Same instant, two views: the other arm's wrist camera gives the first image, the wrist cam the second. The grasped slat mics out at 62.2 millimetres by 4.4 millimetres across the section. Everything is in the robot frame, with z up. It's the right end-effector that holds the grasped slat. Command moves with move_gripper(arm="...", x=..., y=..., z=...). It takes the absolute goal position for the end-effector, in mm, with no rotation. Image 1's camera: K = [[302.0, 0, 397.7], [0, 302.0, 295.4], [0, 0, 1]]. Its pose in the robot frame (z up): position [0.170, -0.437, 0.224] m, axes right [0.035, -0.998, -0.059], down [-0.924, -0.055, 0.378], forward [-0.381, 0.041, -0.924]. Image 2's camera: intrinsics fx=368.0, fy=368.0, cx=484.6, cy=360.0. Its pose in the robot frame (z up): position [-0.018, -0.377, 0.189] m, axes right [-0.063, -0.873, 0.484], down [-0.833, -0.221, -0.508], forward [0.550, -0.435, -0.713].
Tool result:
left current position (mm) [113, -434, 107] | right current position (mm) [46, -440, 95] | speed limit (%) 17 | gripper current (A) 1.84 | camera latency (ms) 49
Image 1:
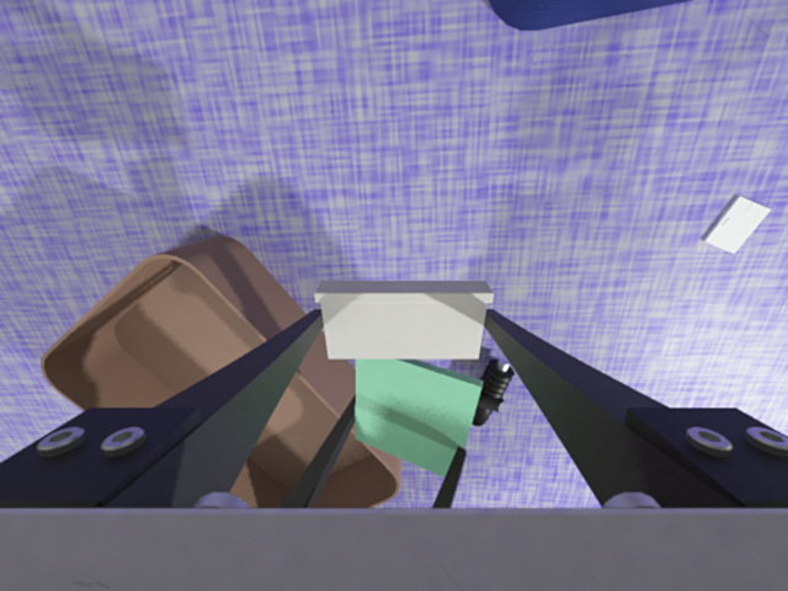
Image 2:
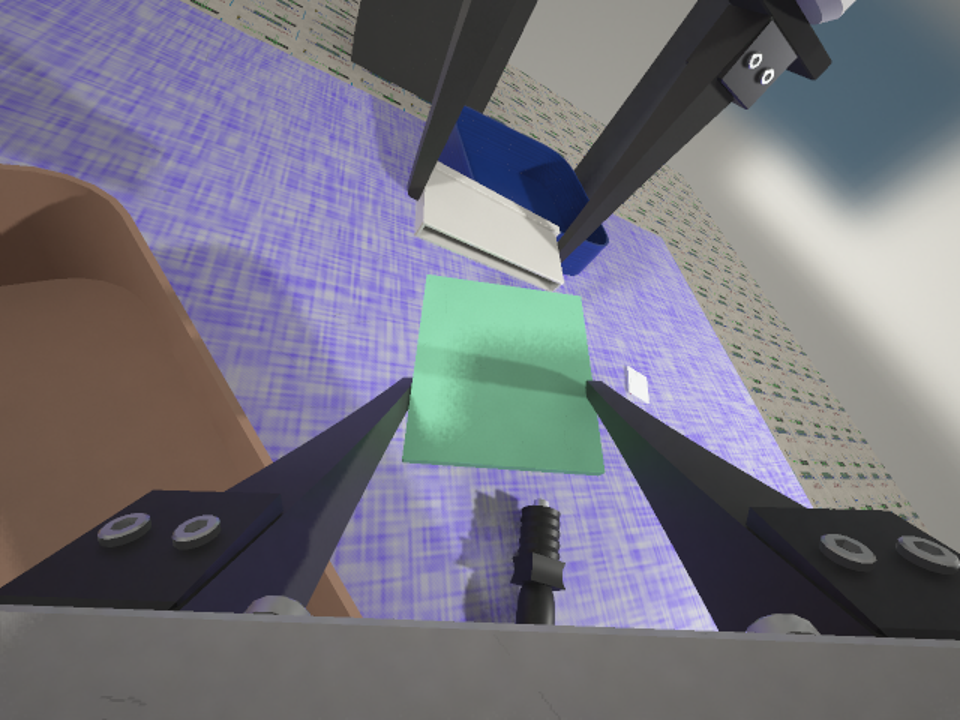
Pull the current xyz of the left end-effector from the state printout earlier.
[113, -434, 107]
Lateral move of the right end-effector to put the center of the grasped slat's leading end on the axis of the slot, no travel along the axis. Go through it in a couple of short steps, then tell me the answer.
Now at [46, -440, 95]
Move by [-1, 6, 4]
x: 46 - 1 = 45
y: -440 + 6 = -434
z: 95 + 4 = 99
Answer: move_gripper(arm="right", x=45, y=-434, z=99)
